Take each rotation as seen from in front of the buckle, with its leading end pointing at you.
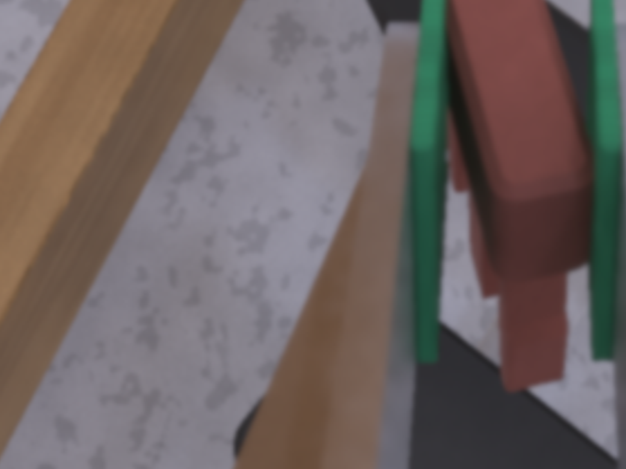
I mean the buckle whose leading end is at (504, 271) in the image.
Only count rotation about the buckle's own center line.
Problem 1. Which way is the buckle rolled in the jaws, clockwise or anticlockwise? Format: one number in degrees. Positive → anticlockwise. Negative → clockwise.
-14

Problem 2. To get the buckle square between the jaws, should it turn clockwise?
no
